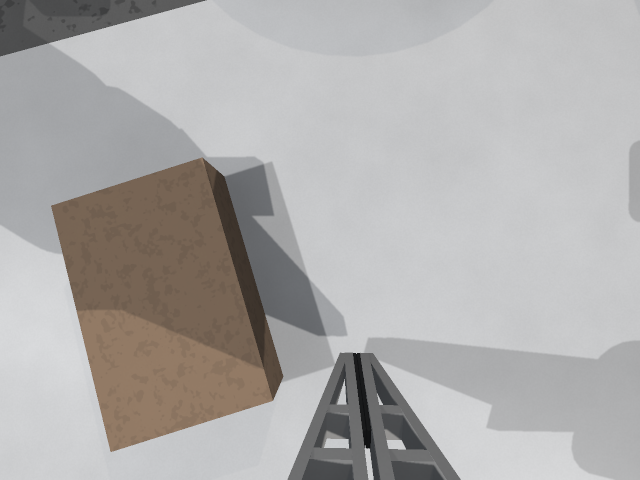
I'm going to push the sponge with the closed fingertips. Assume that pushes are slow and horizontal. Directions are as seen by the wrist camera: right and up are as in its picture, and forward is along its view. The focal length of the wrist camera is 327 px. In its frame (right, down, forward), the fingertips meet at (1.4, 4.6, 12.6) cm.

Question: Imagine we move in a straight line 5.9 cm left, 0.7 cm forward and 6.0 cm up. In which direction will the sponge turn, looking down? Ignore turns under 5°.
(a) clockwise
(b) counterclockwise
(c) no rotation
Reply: b
